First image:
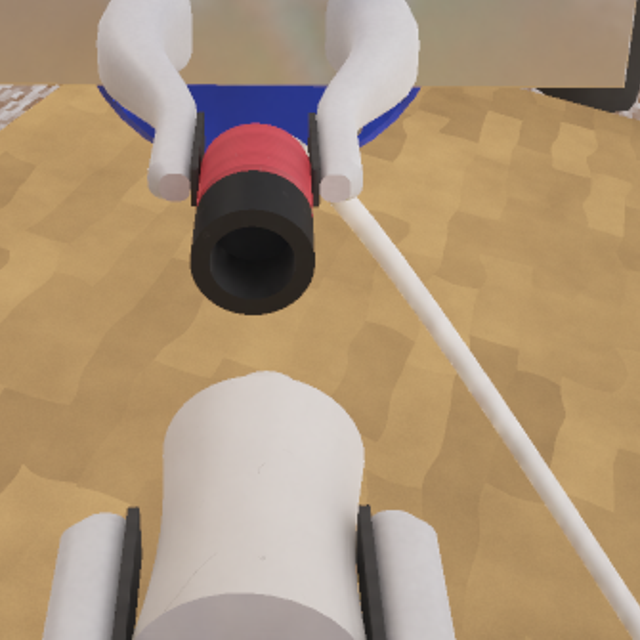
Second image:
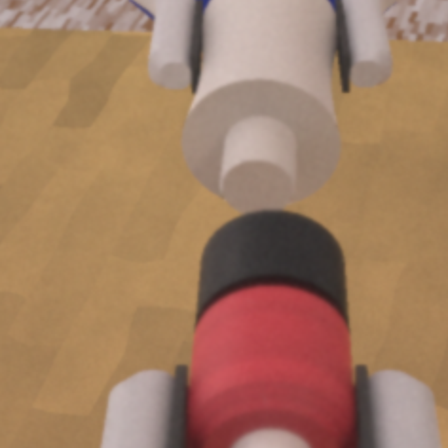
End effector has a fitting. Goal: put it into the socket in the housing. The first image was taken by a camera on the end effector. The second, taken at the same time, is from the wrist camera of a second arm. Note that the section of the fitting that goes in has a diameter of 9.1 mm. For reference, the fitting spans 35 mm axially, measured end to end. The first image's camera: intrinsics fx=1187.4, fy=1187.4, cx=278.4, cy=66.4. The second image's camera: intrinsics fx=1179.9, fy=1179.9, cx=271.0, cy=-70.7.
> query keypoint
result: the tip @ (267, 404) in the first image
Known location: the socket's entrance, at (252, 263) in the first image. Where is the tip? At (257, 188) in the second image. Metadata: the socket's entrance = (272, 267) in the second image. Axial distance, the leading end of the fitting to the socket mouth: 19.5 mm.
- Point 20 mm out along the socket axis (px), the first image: (248, 370)
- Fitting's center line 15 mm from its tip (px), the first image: (260, 505)
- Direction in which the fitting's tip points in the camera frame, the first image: [0.04, -0.38, 0.92]
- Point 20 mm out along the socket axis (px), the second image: (273, 152)
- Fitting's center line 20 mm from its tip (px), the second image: (265, 92)
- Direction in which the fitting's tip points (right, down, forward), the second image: [-0.04, 0.46, -0.89]
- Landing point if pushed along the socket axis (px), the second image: (254, 303)
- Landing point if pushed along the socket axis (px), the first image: (268, 297)
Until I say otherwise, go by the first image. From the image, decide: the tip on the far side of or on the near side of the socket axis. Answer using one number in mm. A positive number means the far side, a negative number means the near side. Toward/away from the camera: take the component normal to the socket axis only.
4.9
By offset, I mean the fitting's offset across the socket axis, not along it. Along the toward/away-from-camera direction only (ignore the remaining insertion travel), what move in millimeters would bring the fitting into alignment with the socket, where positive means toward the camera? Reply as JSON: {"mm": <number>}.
{"mm": 4.9}
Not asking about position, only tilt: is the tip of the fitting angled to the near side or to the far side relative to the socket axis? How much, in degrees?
2° to the far side
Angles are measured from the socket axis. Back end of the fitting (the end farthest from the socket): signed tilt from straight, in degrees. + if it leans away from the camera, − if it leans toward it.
-2°
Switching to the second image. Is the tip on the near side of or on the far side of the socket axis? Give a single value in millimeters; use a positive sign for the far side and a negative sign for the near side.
5.0
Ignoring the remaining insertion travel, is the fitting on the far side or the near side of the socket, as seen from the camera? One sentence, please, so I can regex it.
It is on the far side.
